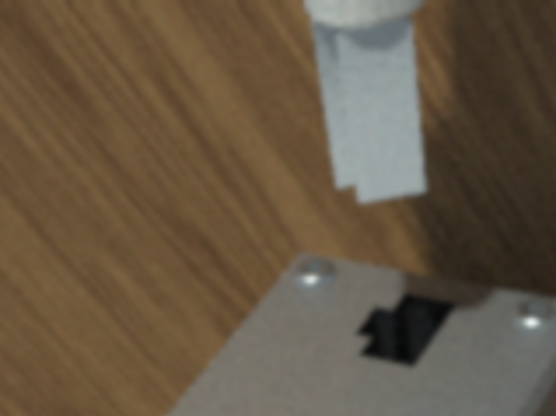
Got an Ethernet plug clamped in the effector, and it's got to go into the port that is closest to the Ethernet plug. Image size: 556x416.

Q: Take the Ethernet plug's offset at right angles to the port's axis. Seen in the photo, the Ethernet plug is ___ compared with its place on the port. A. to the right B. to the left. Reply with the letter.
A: B

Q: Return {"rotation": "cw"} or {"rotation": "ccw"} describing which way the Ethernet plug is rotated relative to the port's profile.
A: {"rotation": "ccw"}
